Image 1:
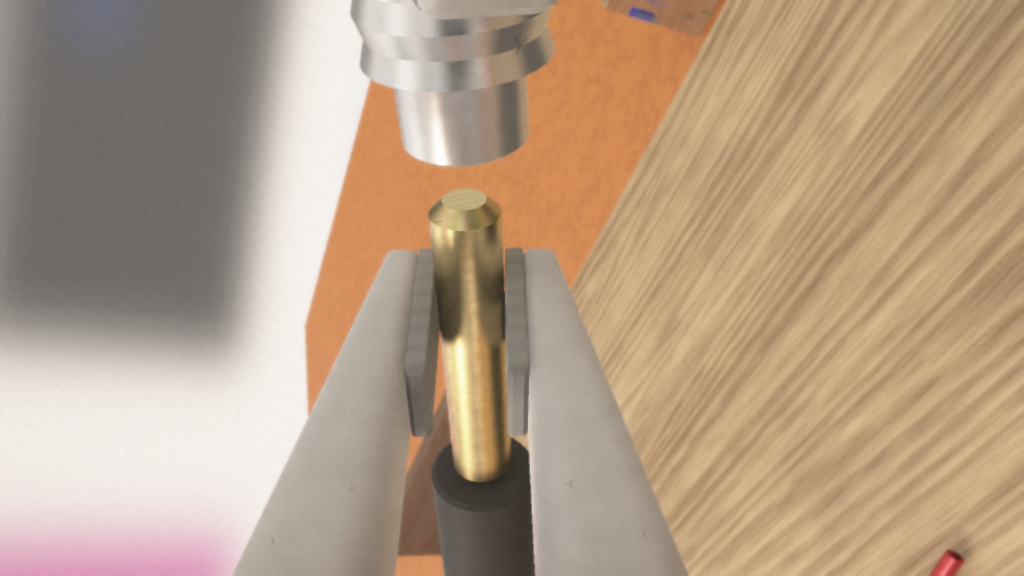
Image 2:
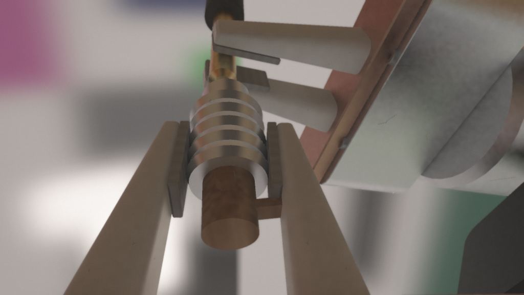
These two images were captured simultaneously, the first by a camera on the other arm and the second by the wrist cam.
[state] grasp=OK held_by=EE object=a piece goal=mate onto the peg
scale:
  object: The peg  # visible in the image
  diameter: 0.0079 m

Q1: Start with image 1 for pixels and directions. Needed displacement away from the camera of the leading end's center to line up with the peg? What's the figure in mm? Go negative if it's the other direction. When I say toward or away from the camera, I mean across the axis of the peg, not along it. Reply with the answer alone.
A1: 0.9
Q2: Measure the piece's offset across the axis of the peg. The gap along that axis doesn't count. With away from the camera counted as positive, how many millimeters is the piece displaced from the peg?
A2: -0.9 mm
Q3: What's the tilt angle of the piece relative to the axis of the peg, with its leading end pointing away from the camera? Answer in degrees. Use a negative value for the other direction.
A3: 2.1
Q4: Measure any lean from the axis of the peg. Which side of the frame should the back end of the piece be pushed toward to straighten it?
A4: Right
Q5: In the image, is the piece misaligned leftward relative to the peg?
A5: No
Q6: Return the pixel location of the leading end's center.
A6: (466, 137)
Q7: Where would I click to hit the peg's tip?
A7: (464, 199)
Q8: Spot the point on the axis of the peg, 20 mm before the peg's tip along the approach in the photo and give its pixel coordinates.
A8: (450, 3)
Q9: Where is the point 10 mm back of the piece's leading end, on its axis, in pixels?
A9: (455, 37)
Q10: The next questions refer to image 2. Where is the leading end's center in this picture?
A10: (226, 97)
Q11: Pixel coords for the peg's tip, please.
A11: (222, 83)
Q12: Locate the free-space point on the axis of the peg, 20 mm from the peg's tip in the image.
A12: (221, 129)
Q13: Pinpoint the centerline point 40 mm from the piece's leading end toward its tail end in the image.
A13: (230, 227)
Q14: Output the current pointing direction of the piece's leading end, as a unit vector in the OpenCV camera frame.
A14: [-0.09, -0.71, 0.70]
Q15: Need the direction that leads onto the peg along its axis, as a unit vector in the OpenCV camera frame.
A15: [-0.06, -0.68, 0.73]
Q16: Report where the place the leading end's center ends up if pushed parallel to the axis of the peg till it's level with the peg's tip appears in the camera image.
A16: (226, 82)
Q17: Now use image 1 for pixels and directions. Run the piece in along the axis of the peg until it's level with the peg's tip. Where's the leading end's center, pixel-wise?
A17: (470, 203)
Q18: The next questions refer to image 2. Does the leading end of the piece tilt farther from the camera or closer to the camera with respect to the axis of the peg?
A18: closer
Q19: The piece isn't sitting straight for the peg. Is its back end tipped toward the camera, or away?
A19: Away
